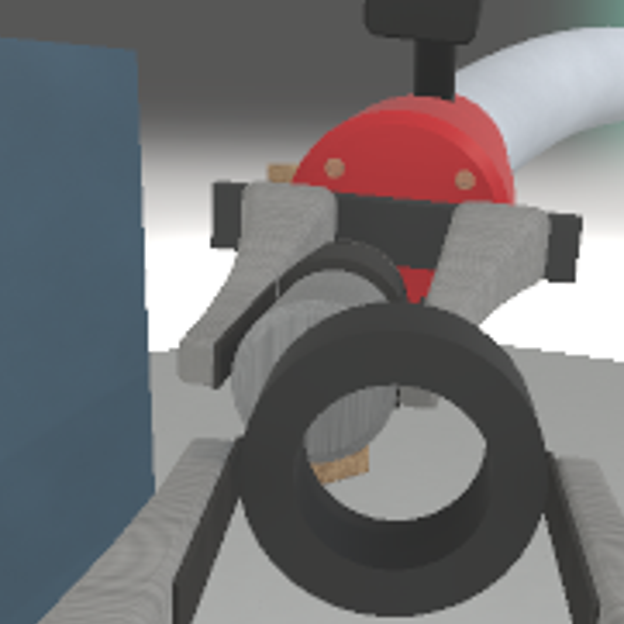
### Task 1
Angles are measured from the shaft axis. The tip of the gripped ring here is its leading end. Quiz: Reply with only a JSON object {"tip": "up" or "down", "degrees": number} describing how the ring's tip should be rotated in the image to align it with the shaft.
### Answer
{"tip": "down", "degrees": 8}
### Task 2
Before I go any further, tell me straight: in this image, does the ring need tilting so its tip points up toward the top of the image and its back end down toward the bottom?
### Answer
No
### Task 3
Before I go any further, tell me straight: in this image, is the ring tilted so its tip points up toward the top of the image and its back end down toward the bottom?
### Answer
Yes
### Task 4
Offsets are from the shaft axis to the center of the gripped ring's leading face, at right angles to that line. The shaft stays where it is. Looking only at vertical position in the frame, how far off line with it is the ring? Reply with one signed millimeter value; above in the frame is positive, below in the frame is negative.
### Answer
-7 mm
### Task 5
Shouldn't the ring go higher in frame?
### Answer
Yes
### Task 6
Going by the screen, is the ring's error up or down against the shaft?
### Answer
The error is down on the screen.
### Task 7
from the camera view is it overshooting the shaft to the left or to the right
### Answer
to the right
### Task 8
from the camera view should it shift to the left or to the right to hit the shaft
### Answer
to the left
